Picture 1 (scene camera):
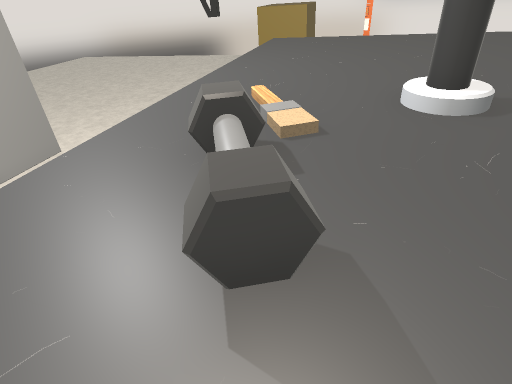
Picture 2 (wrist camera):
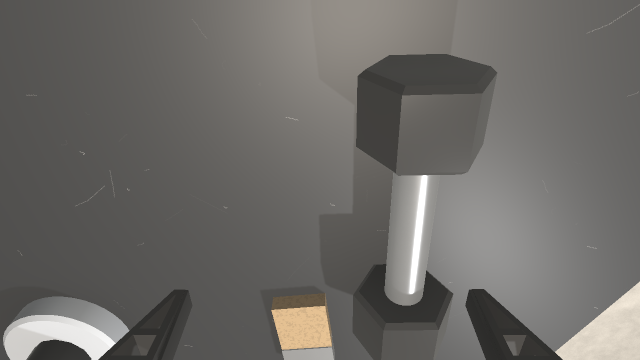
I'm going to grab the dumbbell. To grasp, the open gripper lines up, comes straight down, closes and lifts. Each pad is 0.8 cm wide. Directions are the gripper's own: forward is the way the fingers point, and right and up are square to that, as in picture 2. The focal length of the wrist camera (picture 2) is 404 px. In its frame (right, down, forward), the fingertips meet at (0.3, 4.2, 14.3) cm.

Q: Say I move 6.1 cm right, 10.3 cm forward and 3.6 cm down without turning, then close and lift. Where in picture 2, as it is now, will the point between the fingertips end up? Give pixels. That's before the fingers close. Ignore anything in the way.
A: (426, 211)

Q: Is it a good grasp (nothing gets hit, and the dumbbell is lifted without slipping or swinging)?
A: Yes

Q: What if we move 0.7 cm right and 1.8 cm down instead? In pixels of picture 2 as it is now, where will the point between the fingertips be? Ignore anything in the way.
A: (346, 331)
